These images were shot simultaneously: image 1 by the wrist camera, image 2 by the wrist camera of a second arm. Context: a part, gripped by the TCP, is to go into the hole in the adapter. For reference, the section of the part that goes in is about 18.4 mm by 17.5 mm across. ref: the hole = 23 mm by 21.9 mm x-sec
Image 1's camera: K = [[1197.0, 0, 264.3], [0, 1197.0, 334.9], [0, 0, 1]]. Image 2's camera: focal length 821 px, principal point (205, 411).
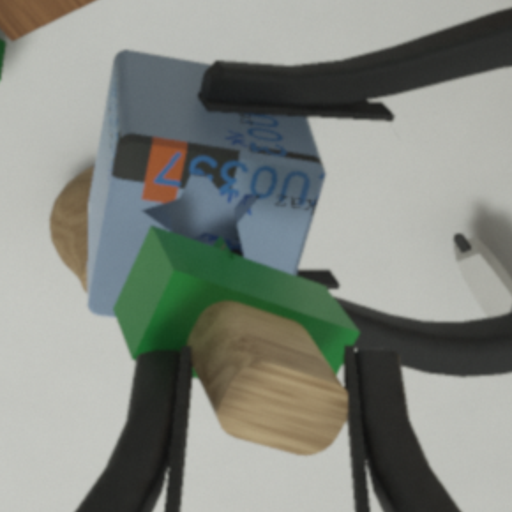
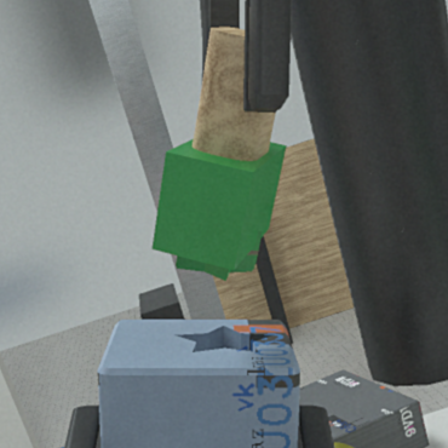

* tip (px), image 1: (213, 282)
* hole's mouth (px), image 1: (203, 219)
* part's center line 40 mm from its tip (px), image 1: (274, 390)
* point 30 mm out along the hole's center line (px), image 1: (216, 308)
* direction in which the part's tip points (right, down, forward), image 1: [-0.27, -0.45, 0.85]
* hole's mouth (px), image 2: (224, 339)
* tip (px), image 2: (210, 265)
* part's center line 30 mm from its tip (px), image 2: (236, 122)
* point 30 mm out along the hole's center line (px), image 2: (225, 203)
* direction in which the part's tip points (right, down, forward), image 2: [-0.17, 0.87, 0.47]
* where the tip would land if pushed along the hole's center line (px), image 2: (209, 341)
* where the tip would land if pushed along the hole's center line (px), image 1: (206, 234)
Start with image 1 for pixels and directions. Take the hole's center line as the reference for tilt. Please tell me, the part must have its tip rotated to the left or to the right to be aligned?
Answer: To the right.
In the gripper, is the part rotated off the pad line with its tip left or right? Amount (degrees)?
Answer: left, 16.1°
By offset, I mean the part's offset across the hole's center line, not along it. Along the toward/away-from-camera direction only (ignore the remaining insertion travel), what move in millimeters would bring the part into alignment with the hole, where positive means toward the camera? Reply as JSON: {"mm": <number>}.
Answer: {"mm": 3.5}
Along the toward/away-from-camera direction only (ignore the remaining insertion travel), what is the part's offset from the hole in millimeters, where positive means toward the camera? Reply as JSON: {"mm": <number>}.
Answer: {"mm": -3.5}
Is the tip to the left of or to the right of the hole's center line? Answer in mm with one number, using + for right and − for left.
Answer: 0.1
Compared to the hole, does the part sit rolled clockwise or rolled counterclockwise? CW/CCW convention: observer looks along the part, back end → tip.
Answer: clockwise
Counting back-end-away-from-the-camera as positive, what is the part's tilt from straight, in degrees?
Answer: -7.1 degrees
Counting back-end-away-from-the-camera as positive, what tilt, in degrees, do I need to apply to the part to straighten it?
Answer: 7.1 degrees
